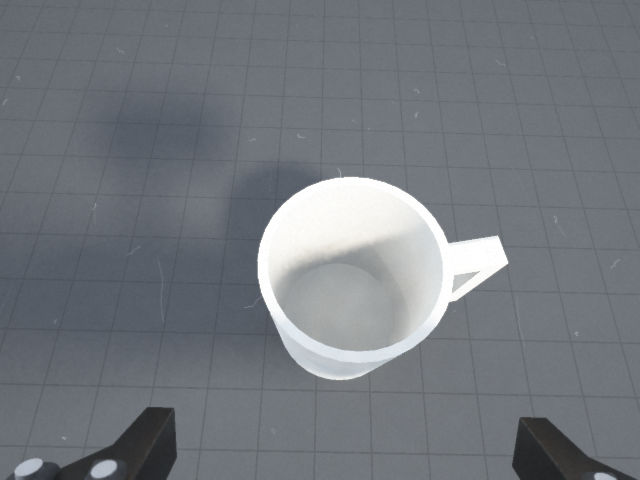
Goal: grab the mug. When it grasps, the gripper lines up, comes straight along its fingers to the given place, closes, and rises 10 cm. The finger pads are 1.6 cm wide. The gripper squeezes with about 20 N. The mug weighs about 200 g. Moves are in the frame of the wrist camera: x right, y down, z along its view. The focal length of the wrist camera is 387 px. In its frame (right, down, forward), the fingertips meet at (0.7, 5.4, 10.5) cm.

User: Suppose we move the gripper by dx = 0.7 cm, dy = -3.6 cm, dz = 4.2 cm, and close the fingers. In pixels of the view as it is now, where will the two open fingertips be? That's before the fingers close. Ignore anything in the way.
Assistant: (236, 283) and (479, 290)

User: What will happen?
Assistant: It's held firmly, and lifts cleanly.
